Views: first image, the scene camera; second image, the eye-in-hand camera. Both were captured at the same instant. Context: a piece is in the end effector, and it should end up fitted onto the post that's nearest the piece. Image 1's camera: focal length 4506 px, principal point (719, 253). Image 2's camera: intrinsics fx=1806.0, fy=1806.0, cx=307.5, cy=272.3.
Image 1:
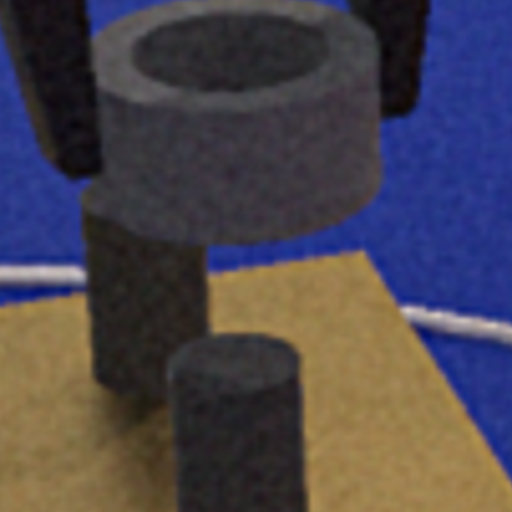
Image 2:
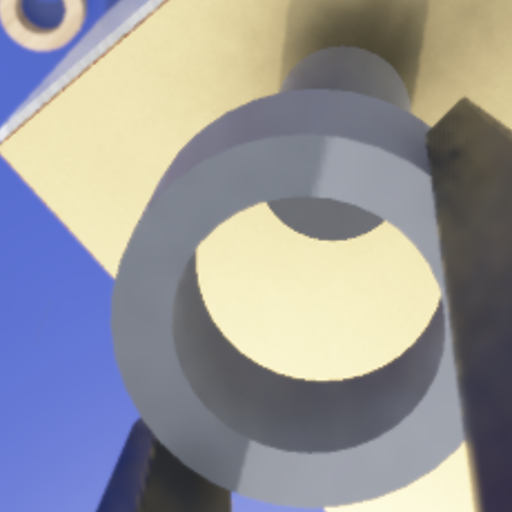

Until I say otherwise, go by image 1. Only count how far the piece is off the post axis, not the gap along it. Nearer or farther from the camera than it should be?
farther
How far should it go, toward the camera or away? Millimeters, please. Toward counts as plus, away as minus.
+3.6 mm
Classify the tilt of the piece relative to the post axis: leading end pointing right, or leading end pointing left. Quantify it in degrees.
0°
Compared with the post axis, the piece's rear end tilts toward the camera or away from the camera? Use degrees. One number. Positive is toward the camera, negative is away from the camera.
0
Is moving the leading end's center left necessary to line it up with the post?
Yes
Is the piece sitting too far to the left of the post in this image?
No
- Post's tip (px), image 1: (234, 362)
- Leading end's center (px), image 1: (237, 184)
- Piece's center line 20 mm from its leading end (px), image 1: (230, 51)
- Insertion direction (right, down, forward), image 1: [0.00, 0.90, 0.43]
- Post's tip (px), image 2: (331, 169)
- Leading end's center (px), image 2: (320, 265)
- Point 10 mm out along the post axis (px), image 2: (327, 191)
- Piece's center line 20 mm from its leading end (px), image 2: (308, 327)
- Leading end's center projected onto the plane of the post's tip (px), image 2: (332, 199)
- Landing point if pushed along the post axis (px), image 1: (246, 350)
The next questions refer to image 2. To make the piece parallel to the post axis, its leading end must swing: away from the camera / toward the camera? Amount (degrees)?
0°
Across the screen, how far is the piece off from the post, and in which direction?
0.8 mm to the right
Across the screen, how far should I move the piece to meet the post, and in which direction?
0.8 mm to the left
